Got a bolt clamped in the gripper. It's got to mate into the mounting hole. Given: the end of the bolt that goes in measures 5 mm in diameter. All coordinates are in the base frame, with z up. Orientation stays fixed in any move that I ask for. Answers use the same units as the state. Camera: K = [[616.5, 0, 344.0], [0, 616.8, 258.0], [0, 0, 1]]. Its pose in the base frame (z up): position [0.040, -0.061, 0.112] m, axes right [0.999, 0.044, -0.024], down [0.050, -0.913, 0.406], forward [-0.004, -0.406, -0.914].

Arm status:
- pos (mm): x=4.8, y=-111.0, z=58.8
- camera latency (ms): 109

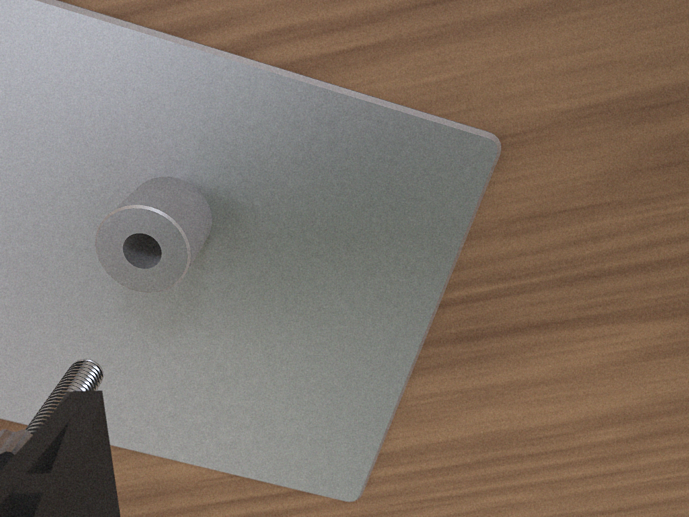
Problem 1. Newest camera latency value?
109 ms
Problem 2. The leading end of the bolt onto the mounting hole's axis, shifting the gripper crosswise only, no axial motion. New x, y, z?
x=7.3, y=-100.3, z=58.8
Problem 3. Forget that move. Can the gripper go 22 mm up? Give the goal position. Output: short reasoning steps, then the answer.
Now at x=4.8, y=-111.0, z=58.8
Move by x=0.0, y=0.0, z=22.0
x: 4.8 + 0.0 = 4.8
y: -111.0 + 0.0 = -111.0
z: 58.8 + 22.0 = 80.8
Final answer: x=4.8, y=-111.0, z=80.8
